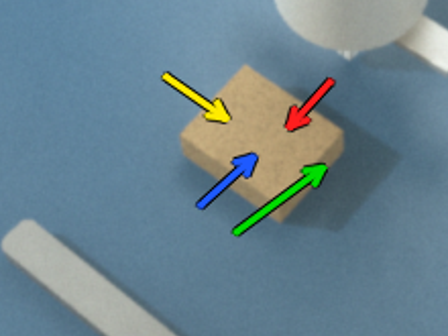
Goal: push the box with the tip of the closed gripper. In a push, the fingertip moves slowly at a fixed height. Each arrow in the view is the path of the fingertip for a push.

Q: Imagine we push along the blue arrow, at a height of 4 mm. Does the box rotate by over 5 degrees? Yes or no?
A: No
